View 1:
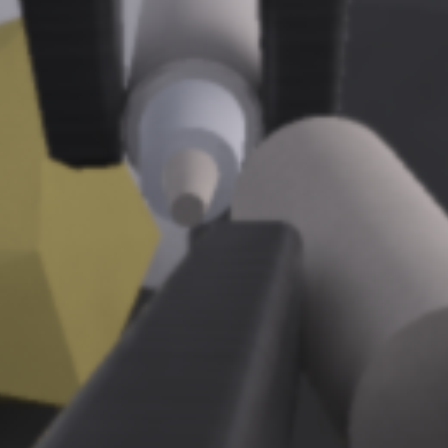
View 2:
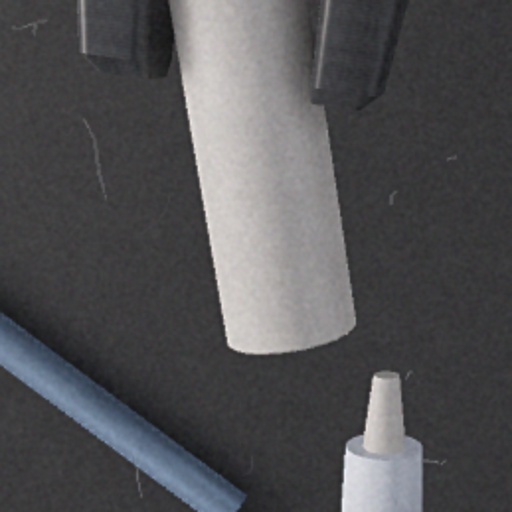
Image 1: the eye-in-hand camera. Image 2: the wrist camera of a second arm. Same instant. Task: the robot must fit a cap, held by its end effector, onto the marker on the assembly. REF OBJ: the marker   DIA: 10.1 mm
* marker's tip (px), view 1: (188, 210)
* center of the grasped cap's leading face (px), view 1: (317, 202)
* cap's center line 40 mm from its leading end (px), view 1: (445, 393)
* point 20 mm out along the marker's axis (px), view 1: (183, 302)
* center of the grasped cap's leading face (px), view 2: (292, 334)
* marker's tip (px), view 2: (386, 375)
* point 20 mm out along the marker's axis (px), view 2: (392, 208)
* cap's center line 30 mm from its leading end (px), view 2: (251, 74)
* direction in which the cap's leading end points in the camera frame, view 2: [0.13, 0.97, 0.21]
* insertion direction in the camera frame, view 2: [-0.04, 0.98, 0.19]
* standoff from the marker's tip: 5 mm
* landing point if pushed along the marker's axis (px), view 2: (291, 376)
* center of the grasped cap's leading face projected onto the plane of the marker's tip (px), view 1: (314, 182)

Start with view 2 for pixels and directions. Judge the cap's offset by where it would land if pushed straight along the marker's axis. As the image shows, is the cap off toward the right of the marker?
No

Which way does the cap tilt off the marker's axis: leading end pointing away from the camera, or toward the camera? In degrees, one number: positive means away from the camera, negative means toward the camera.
1

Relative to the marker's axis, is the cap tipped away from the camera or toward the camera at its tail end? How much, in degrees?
toward, 1 deg

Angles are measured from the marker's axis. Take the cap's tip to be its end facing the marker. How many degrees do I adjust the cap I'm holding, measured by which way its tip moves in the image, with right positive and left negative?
-10°

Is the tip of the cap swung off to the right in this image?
Yes.

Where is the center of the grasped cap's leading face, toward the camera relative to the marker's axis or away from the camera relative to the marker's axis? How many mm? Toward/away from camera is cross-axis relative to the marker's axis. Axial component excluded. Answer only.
toward, 1 mm

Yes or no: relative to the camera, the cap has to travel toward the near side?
No
